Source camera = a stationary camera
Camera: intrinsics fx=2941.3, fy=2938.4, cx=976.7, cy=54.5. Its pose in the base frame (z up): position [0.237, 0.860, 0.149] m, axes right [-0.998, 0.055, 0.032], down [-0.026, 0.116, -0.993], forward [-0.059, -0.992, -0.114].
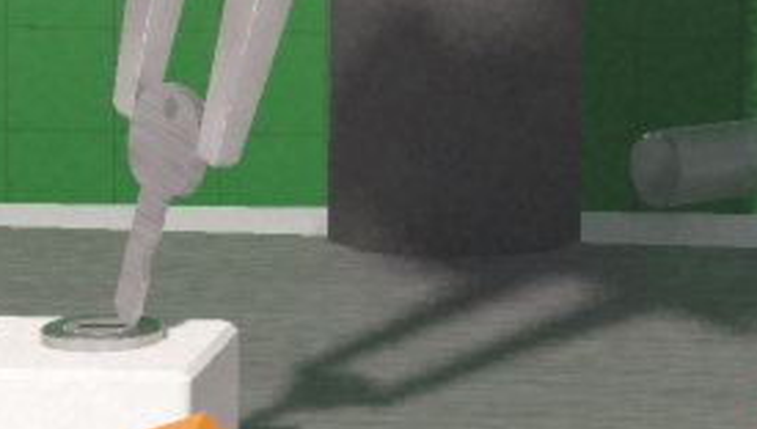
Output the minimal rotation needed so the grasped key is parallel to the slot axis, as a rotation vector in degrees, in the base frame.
[5, 13, 0]
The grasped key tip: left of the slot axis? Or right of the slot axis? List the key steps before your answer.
Bottom at [127, 323], slot at [101, 325]
Gap along the axis ≈ 0.5 mm
Pushed straight in, it lands at [127, 326]
Its miss has a component of 25.3 px right
Scale that way ≈ 5.67 px/mm
Offset = 25.3 / 5.67 = 4.5 mm
Answer: Right
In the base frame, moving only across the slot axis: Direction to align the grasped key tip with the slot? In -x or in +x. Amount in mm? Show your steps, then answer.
Move right ≈ -4.5 mm, along [-0.97, -0.23, 0.00]
Move away from the camera ≈ 1.0 mm, along [0.23, -0.97, 0.00]
x: -4.5 × -0.97 + 1.0 × 0.23 = 4.6 mm
Answer: +x, 4.6 mm
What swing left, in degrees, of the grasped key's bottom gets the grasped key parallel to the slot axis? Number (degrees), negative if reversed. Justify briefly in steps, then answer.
Bottom at [127, 323]
30 mm back along its center line: [162, 170]
If it were straight, that would be at [127, 162]
The difference has a component of 35.2 px right
At about 5.7 px/mm, that's 35.2 / 5.7 = 6.2 mm
Its top leans asin(6.2 / 30) = 12° that way, so its bottom points left
Answer: -12
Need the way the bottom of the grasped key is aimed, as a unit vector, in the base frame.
[0.23, -0.08, -0.97]
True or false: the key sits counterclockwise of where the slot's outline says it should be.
False.
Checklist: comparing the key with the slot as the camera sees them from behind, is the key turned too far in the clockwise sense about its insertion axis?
Yes
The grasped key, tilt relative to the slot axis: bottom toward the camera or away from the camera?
Away
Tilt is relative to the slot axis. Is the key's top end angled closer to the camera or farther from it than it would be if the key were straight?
It's angled closer to the camera.
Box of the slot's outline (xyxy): [76, 323, 126, 327]
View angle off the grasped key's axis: 71°
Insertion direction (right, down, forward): [-0.03, 0.99, 0.11]
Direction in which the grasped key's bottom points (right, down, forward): [-0.27, 0.95, 0.18]
